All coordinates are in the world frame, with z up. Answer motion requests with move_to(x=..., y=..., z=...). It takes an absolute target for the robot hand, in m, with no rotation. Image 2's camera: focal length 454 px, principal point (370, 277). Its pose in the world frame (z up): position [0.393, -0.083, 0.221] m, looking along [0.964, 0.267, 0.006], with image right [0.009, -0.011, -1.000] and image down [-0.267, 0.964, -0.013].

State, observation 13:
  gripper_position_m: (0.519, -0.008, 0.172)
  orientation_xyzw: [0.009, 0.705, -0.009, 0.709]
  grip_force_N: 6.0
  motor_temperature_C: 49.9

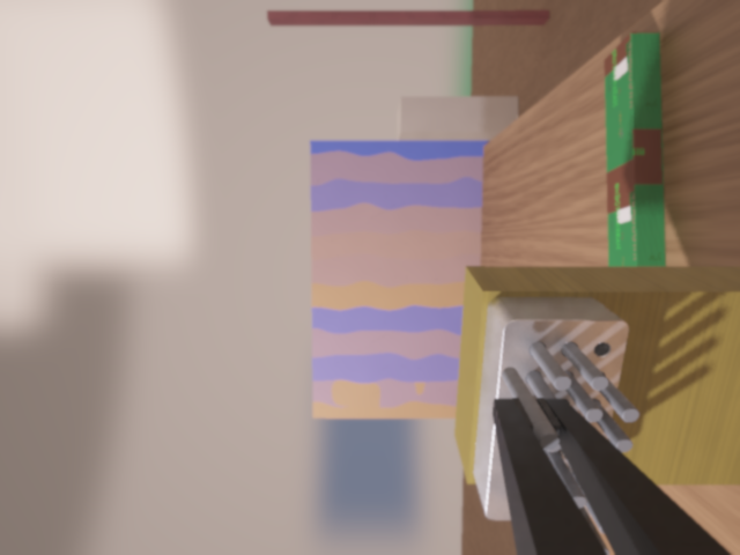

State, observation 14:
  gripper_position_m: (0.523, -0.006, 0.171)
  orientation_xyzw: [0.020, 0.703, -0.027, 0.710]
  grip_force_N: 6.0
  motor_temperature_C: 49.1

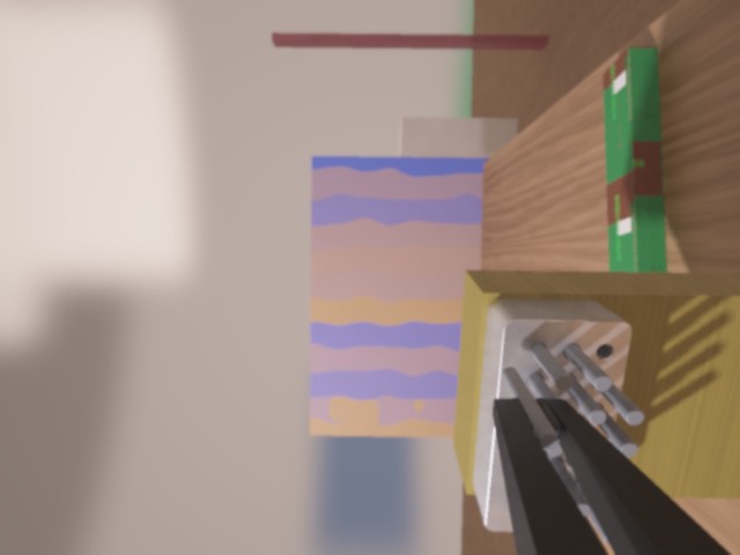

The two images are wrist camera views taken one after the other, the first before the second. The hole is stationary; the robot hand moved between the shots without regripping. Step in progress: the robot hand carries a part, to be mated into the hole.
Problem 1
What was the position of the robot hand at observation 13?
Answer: (0.519, -0.008, 0.172)
